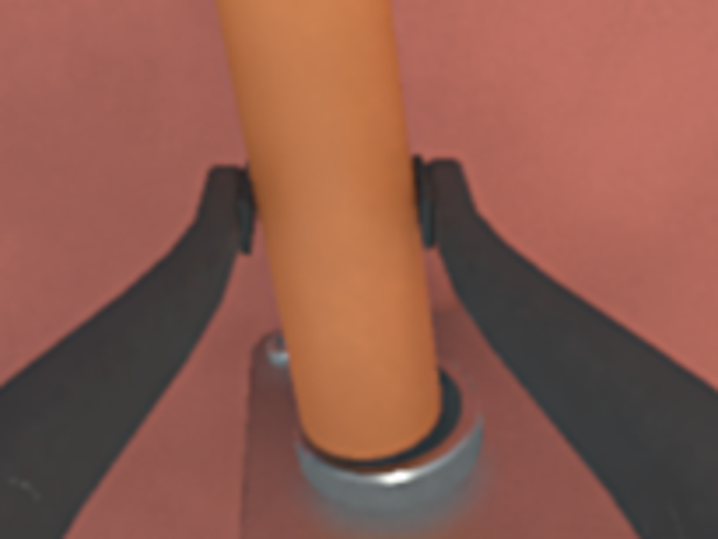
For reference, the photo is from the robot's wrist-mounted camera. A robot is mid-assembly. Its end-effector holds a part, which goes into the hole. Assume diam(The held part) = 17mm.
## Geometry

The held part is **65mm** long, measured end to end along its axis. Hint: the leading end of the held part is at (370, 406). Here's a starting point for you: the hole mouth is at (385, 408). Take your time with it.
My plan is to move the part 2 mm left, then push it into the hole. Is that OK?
Not yet. That move goes the wrong way. Move the part 2 mm right. Then push it straight in.

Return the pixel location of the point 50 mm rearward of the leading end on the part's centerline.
(310, 43)

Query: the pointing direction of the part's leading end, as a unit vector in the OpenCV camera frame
[0.12, 0.82, 0.55]

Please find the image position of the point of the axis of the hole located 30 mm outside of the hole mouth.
(354, 209)

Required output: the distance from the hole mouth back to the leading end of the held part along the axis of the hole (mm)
1 mm

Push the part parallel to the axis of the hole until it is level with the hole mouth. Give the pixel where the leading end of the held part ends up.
(371, 414)
